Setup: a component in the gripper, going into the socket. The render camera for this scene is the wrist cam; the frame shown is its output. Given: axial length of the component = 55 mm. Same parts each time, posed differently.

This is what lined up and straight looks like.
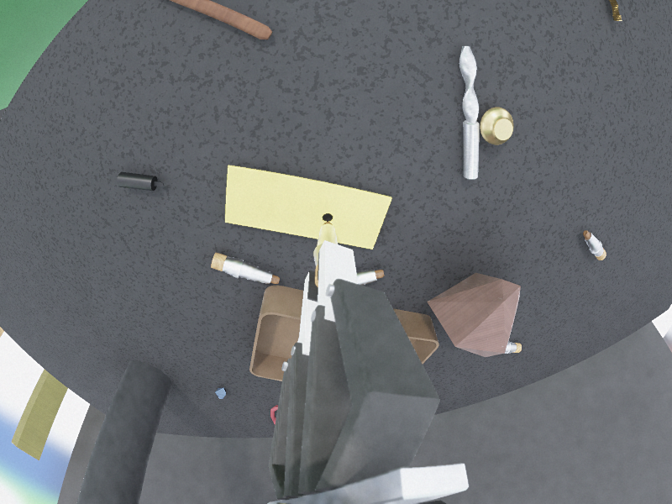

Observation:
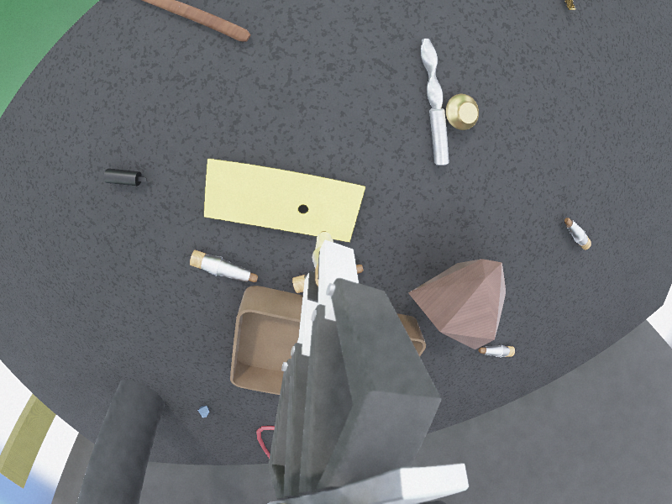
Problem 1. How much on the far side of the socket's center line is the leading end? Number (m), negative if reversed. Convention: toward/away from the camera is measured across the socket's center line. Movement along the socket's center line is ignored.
+0.012

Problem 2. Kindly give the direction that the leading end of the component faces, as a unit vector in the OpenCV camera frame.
[-0.04, -0.49, 0.87]

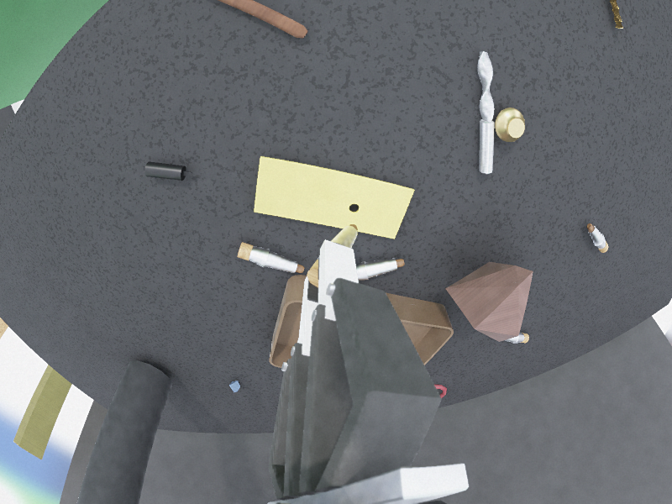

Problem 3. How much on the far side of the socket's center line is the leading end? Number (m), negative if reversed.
0.000

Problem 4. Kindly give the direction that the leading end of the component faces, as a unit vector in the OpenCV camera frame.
[0.40, -0.55, 0.73]

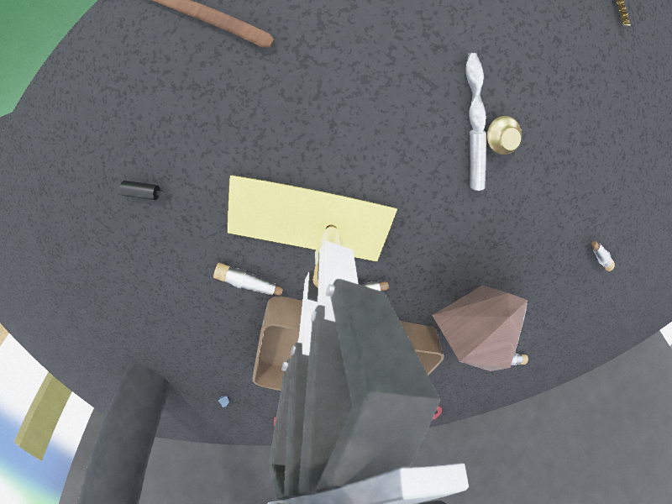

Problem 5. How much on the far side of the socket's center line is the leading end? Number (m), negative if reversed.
-0.002

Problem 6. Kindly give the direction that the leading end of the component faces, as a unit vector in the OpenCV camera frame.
[0.08, -0.56, 0.83]

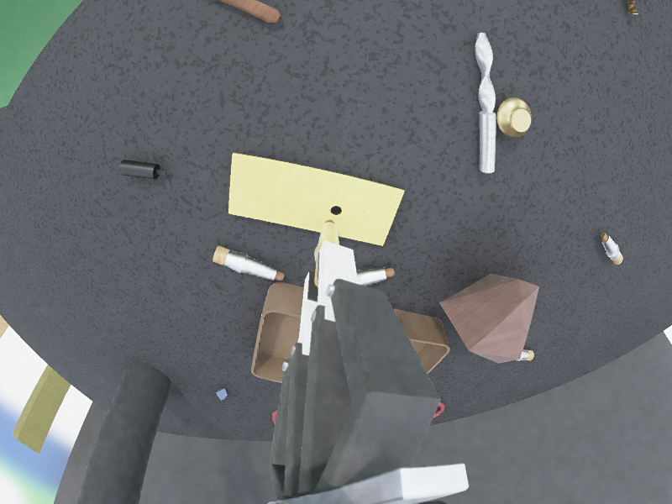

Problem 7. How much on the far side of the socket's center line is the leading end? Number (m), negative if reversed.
+0.008

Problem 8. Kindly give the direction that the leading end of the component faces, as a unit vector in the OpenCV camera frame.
[0.04, -0.64, 0.77]

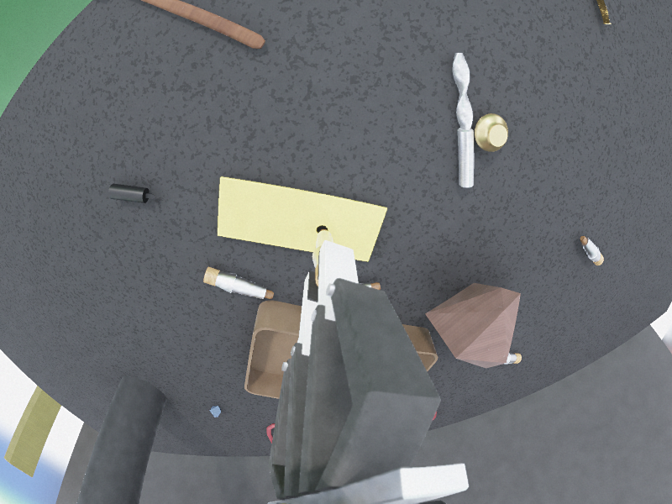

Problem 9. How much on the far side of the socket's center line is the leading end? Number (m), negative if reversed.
+0.001

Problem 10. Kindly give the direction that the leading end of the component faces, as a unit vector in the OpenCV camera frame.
[-0.04, -0.51, 0.86]

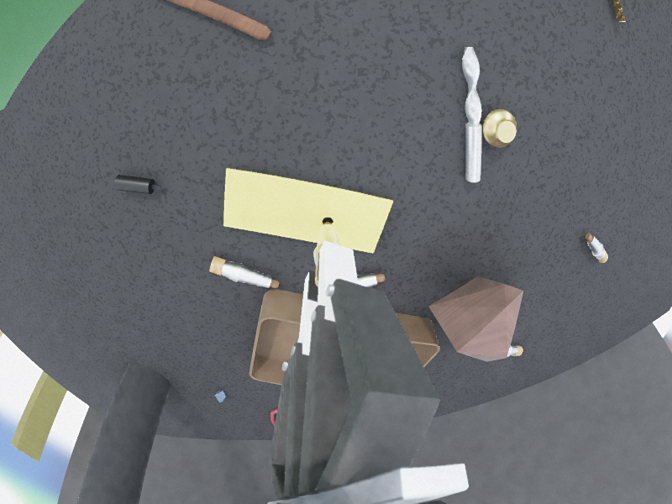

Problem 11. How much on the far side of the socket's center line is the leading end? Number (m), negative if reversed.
0.000

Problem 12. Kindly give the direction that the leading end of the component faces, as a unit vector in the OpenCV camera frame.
[0.00, -0.61, 0.79]

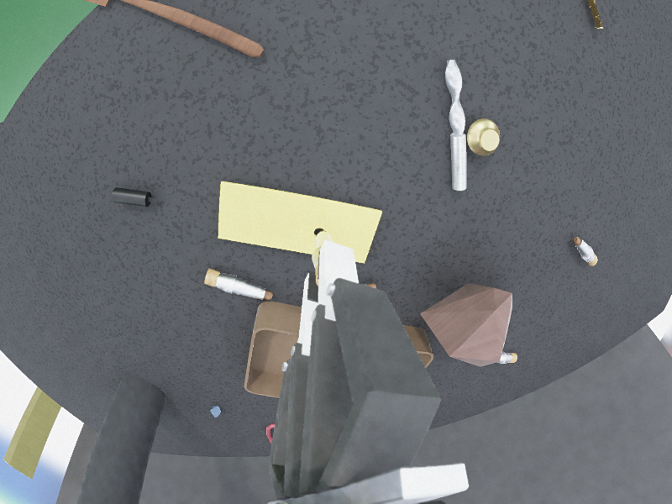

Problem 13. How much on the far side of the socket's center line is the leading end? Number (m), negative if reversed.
-0.003

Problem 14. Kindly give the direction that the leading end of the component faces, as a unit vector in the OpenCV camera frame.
[-0.06, -0.49, 0.87]
